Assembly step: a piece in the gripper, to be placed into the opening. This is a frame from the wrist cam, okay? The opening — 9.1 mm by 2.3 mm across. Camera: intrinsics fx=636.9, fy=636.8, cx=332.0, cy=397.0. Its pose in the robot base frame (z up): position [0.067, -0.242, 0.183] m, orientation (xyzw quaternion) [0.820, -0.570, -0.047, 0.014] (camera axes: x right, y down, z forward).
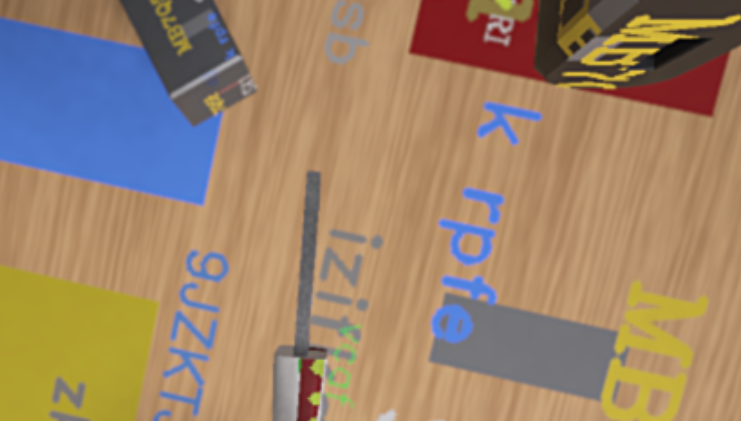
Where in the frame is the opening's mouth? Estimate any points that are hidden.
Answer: (665, 55)

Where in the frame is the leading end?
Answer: (314, 177)

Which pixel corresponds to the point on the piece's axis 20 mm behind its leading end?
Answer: (299, 375)

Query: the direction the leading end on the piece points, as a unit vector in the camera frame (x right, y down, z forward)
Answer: [0.08, -0.98, -0.19]

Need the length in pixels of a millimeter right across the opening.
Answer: 13.3

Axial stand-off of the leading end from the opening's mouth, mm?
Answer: 9 mm

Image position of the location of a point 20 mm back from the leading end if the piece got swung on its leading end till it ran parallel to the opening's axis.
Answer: (314, 374)

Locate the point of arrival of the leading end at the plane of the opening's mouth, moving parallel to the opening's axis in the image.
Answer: (315, 79)

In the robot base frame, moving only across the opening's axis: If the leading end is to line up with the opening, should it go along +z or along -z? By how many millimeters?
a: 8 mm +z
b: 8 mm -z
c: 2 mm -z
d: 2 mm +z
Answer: a

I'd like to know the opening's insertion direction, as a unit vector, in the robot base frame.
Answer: [0.93, 0.32, 0.17]

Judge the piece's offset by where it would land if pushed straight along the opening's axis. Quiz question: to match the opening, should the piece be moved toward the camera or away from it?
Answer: Toward it

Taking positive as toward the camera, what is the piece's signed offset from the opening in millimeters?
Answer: -4 mm

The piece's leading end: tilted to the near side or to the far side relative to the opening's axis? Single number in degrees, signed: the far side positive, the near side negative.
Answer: 4

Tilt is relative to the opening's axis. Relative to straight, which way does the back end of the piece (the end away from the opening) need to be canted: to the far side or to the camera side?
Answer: Far side

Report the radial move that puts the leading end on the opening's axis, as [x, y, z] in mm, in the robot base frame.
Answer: [8.3, -28.1, 7.7]

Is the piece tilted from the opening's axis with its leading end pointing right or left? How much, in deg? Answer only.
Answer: right, 3°

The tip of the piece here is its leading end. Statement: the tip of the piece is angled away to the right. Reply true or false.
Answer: true
